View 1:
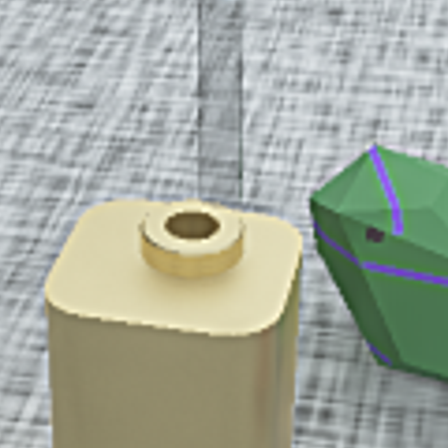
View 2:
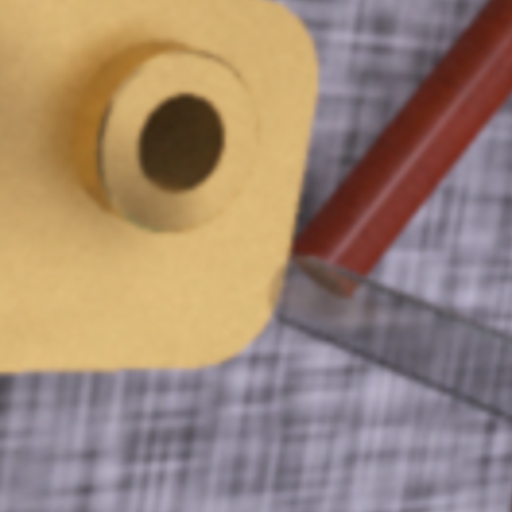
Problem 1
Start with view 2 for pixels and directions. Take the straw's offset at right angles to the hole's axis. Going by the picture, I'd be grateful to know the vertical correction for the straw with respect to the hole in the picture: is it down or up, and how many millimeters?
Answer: Up, 8.0 mm

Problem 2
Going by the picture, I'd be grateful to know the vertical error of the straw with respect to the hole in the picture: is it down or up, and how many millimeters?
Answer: Down, 8.0 mm

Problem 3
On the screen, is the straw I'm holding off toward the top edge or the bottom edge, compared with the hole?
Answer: bottom

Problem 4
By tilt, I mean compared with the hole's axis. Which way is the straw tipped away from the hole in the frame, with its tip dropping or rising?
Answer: dropping

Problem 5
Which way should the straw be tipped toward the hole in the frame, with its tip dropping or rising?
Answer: rising

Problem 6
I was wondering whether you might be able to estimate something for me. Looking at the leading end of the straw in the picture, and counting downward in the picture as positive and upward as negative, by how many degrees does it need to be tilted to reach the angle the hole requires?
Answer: -1.6°

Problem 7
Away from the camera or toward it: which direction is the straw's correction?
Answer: Toward the camera.

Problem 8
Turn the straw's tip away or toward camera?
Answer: toward

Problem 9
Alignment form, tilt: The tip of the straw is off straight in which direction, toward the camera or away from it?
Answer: The tip is off straight by 2.1° away from the camera.
